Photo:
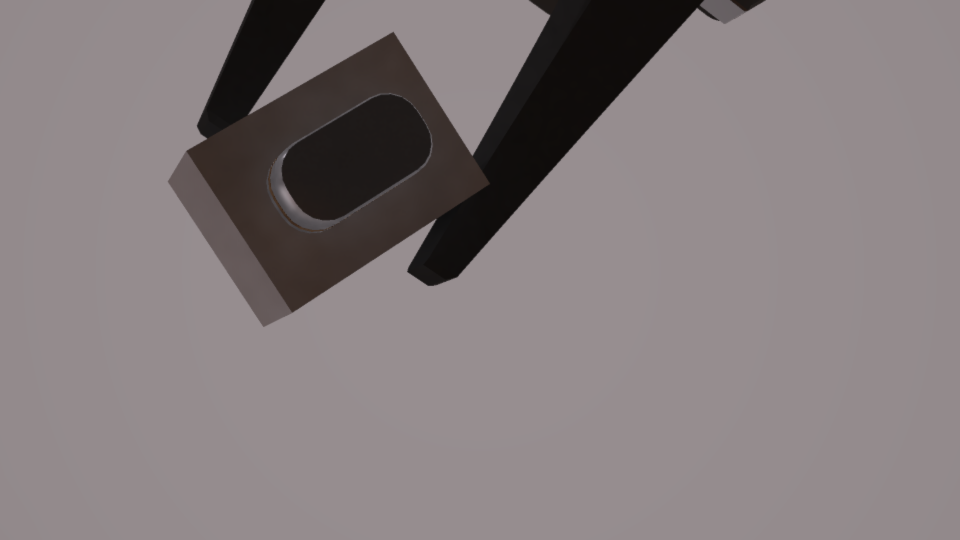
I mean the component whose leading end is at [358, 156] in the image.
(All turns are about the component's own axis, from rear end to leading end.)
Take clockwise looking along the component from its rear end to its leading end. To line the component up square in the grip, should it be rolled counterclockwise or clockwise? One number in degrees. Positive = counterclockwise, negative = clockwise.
-24
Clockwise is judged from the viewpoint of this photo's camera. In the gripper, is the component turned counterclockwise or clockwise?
Clockwise
